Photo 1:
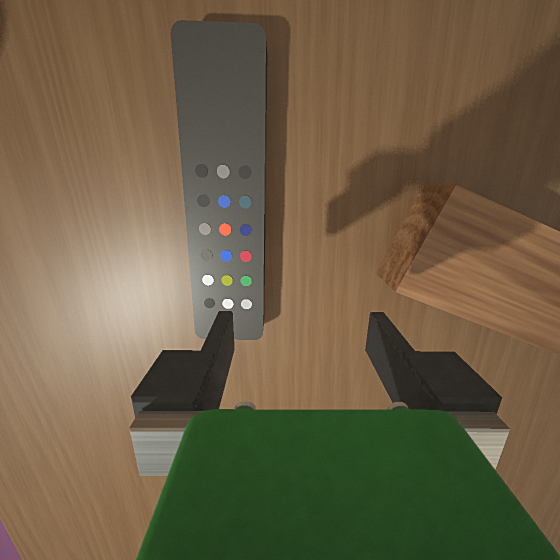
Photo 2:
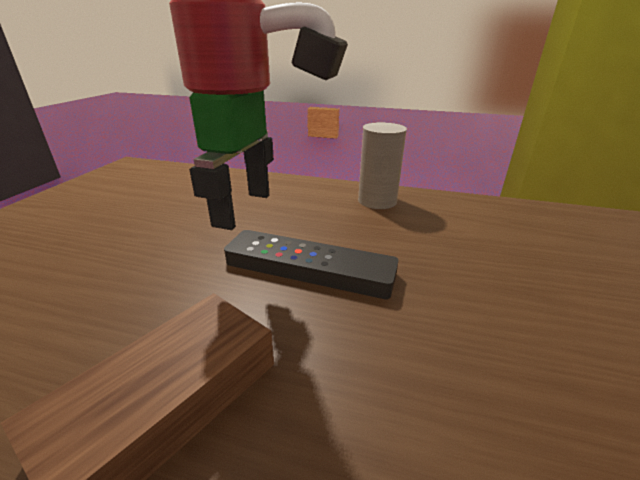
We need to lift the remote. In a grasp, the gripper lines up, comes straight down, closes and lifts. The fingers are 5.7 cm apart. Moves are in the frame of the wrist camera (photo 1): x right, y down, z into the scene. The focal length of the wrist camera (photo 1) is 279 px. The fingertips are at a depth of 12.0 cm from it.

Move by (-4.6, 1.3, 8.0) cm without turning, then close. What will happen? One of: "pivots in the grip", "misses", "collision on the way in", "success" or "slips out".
success

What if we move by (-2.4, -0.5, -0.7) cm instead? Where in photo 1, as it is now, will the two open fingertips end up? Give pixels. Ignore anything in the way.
(172, 319) and (312, 320)

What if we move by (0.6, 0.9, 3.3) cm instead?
(254, 335) and (358, 335)

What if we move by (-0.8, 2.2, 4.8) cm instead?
(233, 351) and (328, 352)
